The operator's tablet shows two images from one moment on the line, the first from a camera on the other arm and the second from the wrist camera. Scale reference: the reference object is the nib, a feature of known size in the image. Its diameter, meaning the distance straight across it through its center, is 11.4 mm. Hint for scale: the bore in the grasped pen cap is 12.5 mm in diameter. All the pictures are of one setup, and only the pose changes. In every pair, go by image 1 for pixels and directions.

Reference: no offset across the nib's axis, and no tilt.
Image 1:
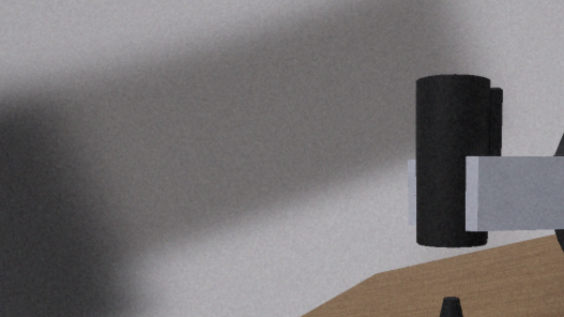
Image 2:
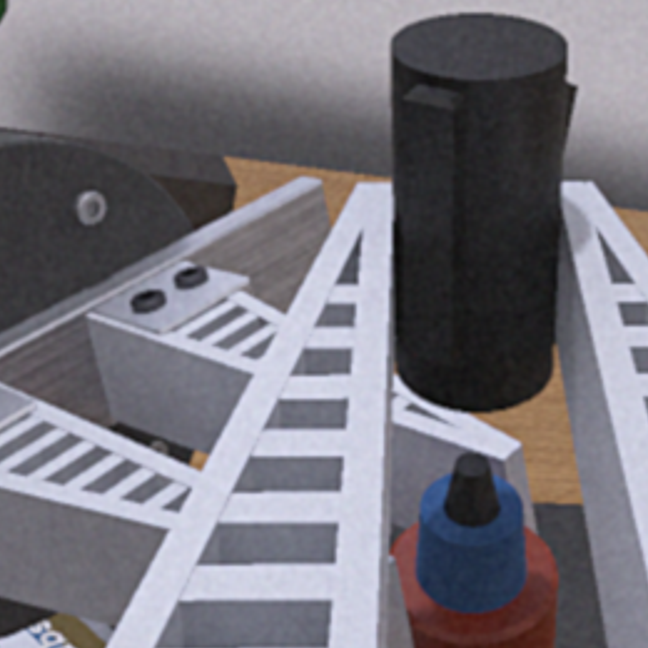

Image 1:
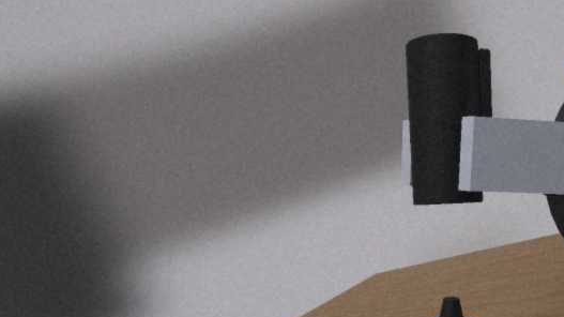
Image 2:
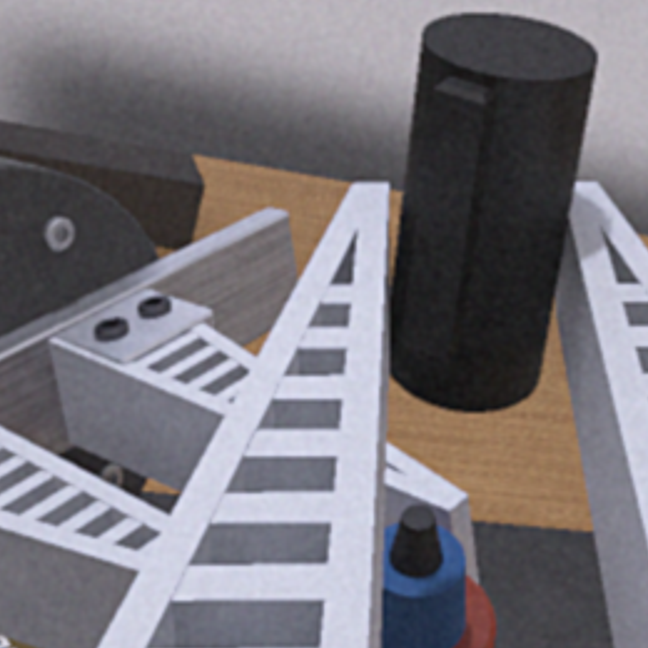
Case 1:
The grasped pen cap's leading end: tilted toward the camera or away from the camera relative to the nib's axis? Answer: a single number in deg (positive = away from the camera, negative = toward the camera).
-2

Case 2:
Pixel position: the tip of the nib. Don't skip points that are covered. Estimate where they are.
[451, 298]

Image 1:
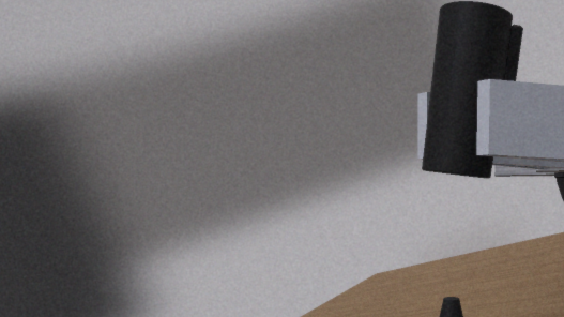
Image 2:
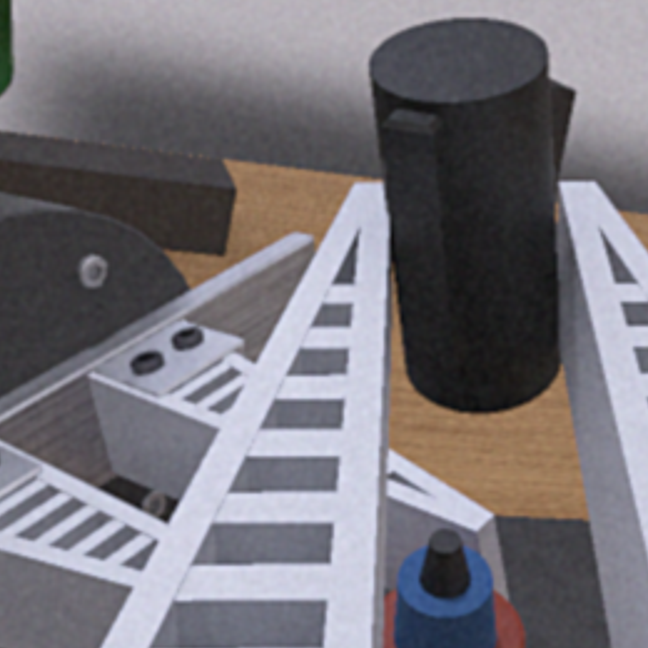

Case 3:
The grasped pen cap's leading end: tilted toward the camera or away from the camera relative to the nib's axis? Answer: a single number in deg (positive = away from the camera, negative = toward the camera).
0

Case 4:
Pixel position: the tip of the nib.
[451, 298]

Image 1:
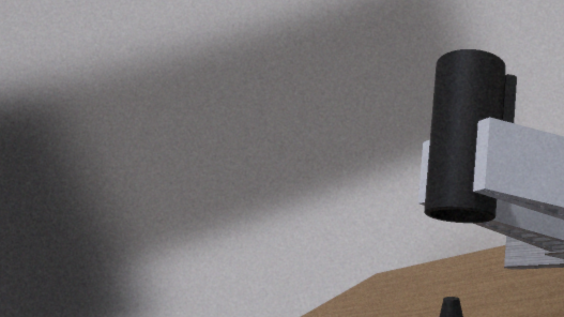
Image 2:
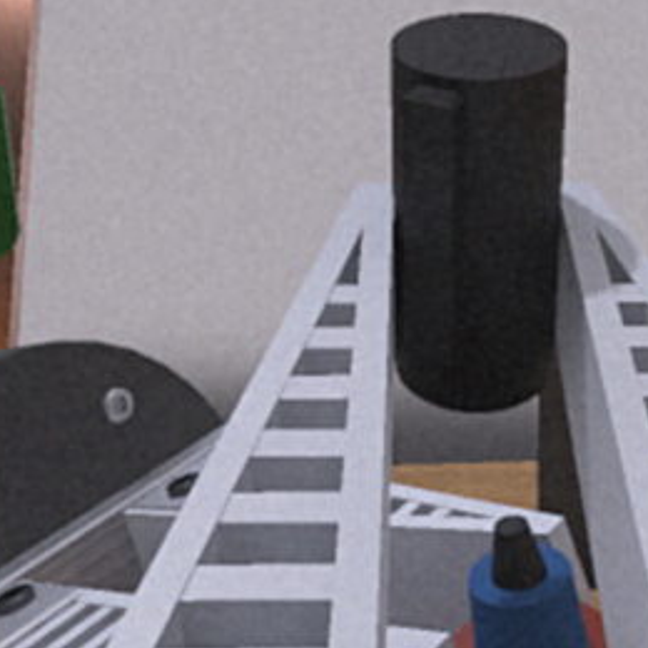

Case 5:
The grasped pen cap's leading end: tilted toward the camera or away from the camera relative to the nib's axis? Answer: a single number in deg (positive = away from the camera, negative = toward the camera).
-15

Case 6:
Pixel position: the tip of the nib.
[451, 298]

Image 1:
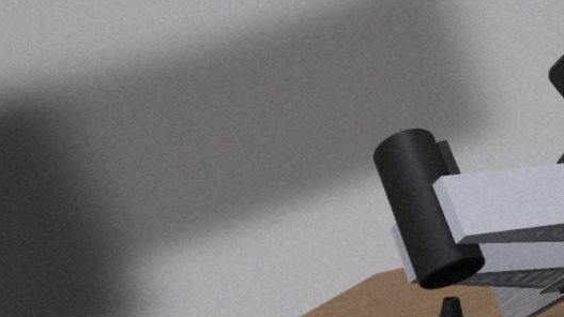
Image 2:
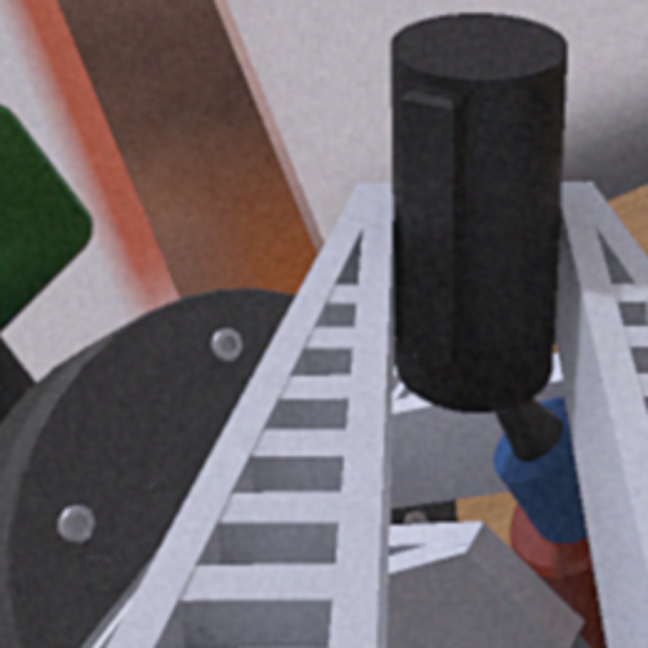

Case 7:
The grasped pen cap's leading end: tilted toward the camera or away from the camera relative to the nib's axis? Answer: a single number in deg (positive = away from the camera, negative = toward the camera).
-28

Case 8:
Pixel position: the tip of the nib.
[451, 298]
